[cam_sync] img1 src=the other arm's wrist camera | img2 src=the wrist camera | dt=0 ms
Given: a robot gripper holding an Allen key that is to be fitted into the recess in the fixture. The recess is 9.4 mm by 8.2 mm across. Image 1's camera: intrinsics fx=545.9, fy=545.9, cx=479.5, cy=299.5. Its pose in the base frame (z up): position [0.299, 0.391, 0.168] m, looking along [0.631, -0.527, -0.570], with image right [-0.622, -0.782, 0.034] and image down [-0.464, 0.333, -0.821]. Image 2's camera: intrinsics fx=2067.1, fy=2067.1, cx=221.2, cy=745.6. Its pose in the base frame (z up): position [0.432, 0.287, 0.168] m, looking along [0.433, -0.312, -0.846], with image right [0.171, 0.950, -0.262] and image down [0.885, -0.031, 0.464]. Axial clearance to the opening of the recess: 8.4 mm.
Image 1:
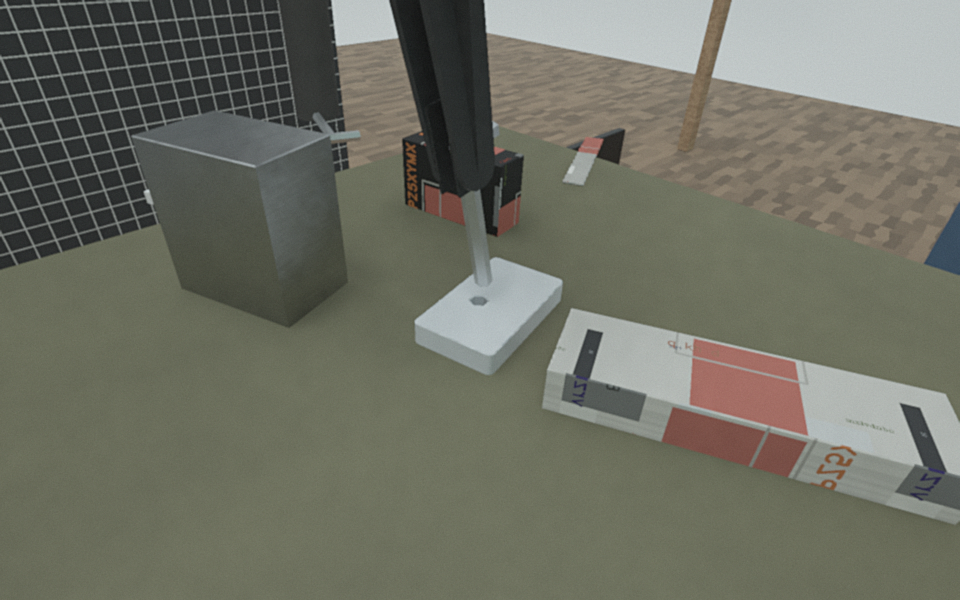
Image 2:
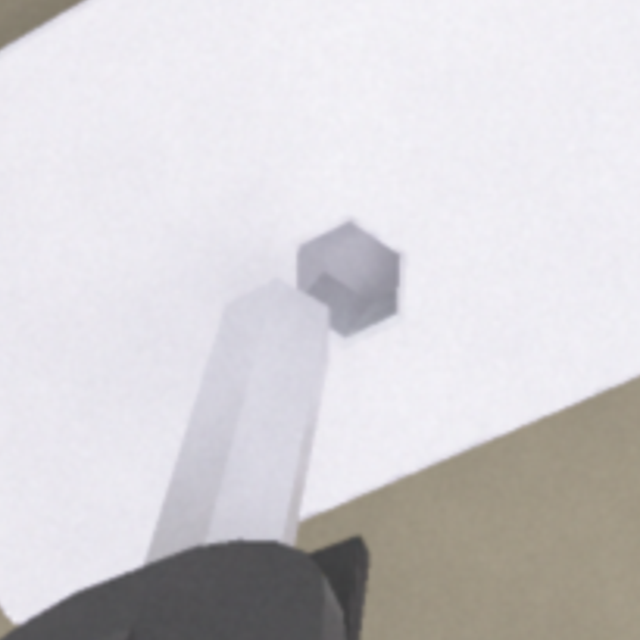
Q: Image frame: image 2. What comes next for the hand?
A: Tilt the Allen key's rear end 8.5° left and 4.3° toward the top of the picture, pivoting on its tip. Move the Allen key 0.3 cm right and 0.2 cm toward the top of the picture. Then slide it straight in.
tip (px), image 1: [483, 282]
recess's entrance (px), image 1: [478, 300]
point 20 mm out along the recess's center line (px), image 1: [480, 265]
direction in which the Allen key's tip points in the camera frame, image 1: [0.13, 0.81, 0.57]
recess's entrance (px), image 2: [345, 282]
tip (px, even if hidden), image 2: [277, 331]
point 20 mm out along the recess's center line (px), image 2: [285, 361]
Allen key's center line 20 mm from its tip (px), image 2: [249, 443]
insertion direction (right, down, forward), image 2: [0.26, -0.46, 0.85]
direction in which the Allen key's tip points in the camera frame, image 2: [0.12, -0.54, 0.83]
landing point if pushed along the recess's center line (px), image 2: [303, 300]
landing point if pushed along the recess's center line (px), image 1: [483, 296]
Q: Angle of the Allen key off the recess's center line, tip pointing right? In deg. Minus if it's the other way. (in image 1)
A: 9.5
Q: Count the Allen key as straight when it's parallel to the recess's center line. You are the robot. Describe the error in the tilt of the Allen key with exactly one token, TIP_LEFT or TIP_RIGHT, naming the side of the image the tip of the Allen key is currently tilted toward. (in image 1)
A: TIP_RIGHT
